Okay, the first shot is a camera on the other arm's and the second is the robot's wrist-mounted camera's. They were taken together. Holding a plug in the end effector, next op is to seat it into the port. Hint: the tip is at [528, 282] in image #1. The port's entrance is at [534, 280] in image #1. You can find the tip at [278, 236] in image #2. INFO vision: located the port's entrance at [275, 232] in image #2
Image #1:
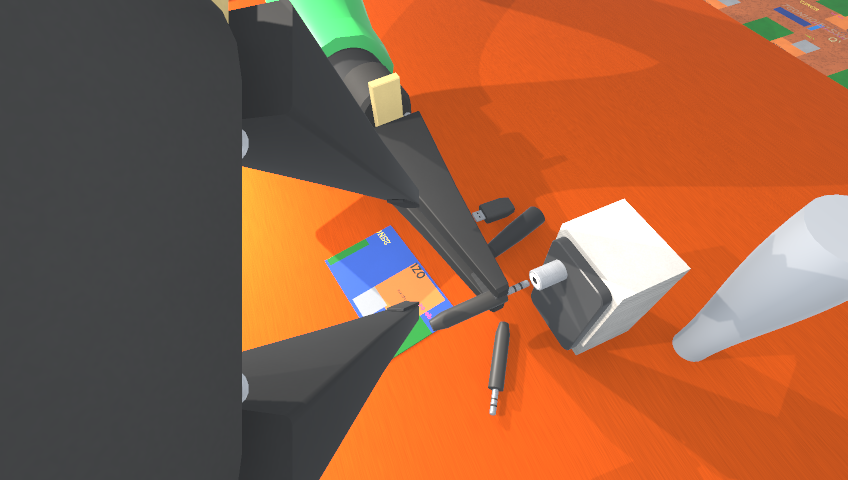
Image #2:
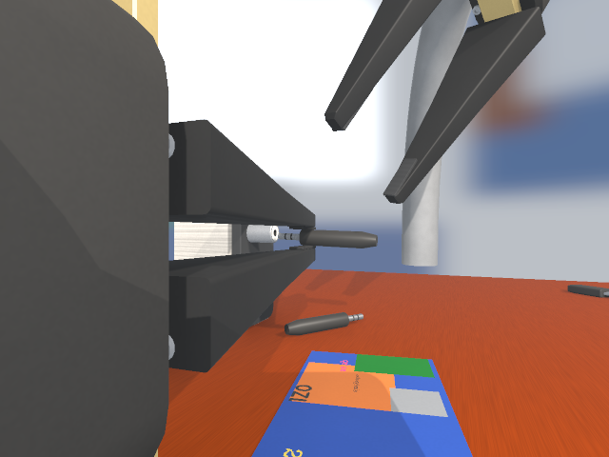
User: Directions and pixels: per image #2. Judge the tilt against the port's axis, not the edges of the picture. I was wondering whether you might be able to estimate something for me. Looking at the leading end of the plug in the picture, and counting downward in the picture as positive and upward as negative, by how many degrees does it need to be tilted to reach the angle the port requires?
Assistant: +2°
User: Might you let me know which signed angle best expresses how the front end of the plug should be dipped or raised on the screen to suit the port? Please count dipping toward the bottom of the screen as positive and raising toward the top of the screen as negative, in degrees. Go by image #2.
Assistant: +2°
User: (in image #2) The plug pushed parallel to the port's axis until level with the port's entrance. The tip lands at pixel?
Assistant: [274, 236]
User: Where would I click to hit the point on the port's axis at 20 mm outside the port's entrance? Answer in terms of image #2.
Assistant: [308, 232]
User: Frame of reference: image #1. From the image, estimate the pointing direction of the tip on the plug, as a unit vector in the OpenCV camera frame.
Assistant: [0.92, -0.38, 0.13]
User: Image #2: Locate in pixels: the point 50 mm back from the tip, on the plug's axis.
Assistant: [368, 240]
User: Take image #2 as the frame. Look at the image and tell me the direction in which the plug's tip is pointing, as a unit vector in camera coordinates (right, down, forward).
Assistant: [-0.93, -0.04, 0.36]
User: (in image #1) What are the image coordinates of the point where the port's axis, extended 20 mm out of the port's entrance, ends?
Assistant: [499, 295]
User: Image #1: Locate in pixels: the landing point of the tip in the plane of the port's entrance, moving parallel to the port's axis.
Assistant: [533, 280]
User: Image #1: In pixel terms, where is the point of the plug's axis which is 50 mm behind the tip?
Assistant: [438, 322]
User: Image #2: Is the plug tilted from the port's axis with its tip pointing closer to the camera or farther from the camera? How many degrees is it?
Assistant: 0°
